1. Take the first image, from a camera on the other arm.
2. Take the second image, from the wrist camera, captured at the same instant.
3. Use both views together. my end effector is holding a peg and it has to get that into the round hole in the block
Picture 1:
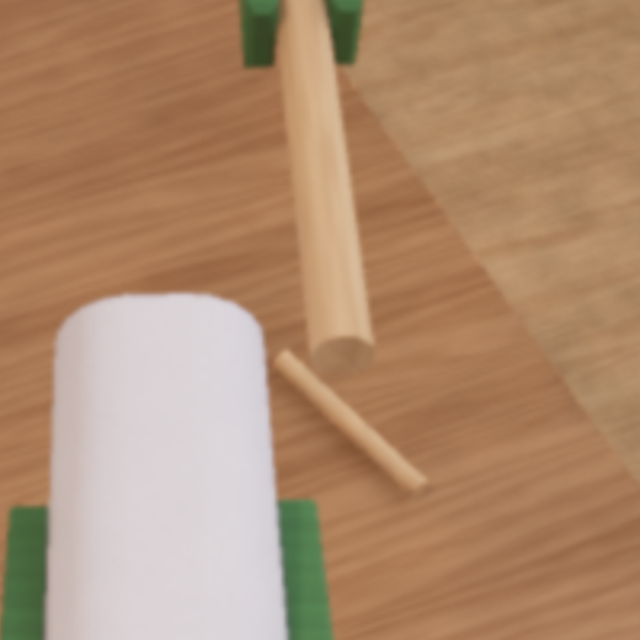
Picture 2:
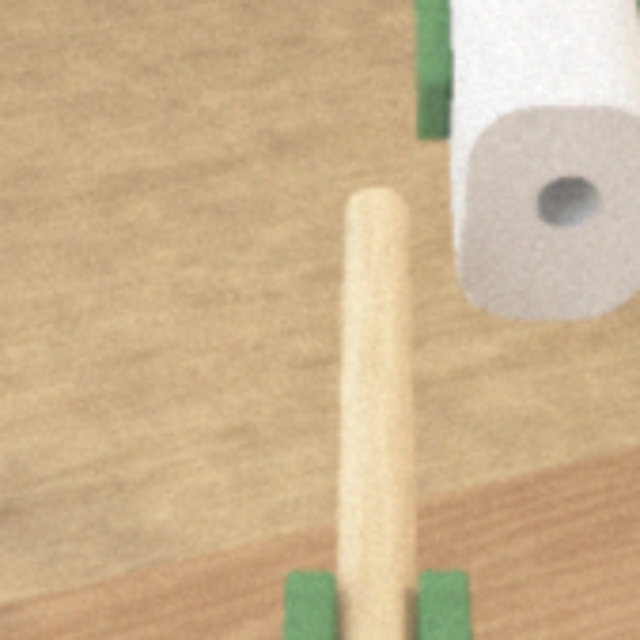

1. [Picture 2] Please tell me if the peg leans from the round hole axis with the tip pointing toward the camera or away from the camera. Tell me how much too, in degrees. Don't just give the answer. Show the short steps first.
If it were straight, the peg would be seen about 37° from end-on
It's seen about 37° from end-on
Its back end leans 37 - 37 = 0°
=> 0°
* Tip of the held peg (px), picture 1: (342, 356)
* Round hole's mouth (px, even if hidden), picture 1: (151, 372)
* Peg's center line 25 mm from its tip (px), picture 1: (323, 200)
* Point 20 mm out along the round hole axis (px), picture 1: (149, 244)
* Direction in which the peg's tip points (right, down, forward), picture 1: [0.01, 0.82, -0.57]
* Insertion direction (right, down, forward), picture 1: [0.01, 0.82, -0.57]
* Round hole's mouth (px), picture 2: (568, 202)
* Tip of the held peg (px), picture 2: (376, 213)
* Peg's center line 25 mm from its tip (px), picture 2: (377, 360)
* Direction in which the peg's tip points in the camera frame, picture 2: [0.01, -0.73, 0.68]
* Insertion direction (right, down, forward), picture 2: [0.01, -0.73, 0.68]
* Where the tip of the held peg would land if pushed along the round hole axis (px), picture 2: (376, 203)
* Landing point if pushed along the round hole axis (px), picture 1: (343, 368)
